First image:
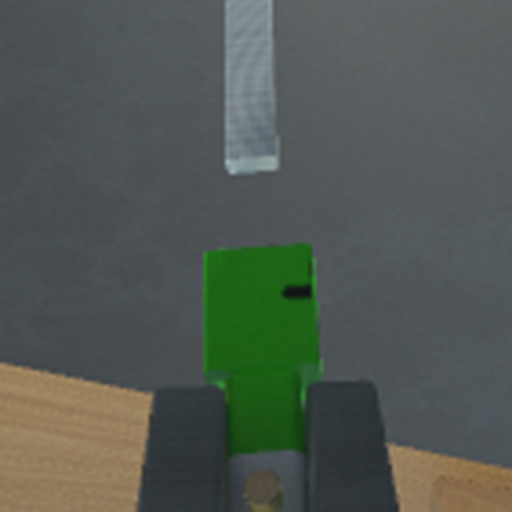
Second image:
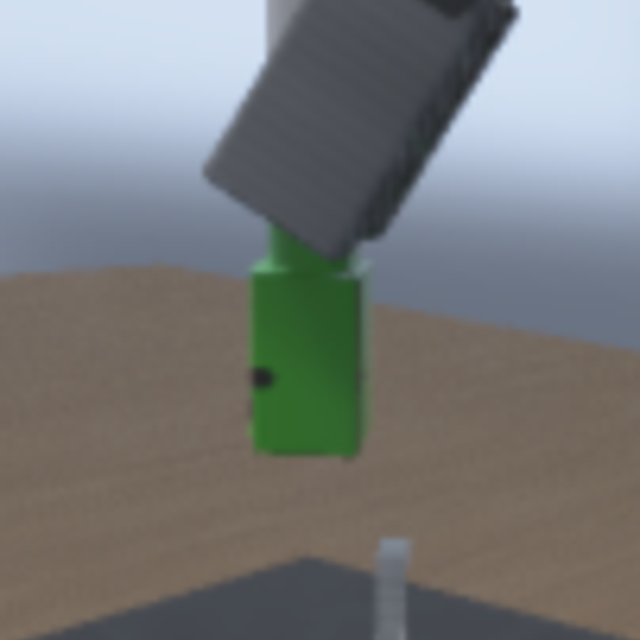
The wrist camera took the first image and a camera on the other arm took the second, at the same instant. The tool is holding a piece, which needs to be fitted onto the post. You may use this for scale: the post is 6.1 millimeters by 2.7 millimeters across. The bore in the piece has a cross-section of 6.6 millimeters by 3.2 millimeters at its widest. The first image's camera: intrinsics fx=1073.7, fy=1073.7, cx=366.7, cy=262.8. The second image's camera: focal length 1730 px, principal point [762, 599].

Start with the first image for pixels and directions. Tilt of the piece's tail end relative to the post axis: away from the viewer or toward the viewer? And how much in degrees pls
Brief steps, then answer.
If it were straight, the piece would be seen about 56° from end-on
It's seen about 57° from end-on
Its tail end leans 57 - 56 = 1° away from the viewer, so its leading end points toward the viewer
Final answer: 1° away
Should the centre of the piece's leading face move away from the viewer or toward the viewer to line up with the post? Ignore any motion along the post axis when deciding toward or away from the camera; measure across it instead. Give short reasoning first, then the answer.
The first image: leading end at [261, 266], post at [251, 164]
The second image: leading end at [313, 441], post at [393, 546]
Let g be the gap along the axis, d the offset away from the first image's camera, and s the offset to the right in the first image
s ≈ 0.9 mm
In the first image it looks 12.5 mm out along the axis: 0.77 g + 0.64 d = 12.5
In the second image it looks -7.7 mm across the axis (right is positive): -0.99 d - 0.15 s = -7.7
Solving: g = 9.9 mm, d = 7.6 mm
Final answer: Toward
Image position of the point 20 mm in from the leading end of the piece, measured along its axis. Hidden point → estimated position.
[265, 415]
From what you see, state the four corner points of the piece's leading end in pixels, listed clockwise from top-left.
[202, 249], [311, 241], [315, 283], [213, 290]
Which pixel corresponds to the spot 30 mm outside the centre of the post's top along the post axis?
[255, 382]
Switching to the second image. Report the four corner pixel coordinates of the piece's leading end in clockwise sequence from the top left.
[271, 424], [371, 428], [358, 459], [250, 454]
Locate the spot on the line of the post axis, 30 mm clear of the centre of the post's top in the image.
[405, 230]
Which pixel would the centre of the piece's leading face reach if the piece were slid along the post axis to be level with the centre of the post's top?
[311, 541]
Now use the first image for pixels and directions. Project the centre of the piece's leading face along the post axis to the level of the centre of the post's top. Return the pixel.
[259, 203]
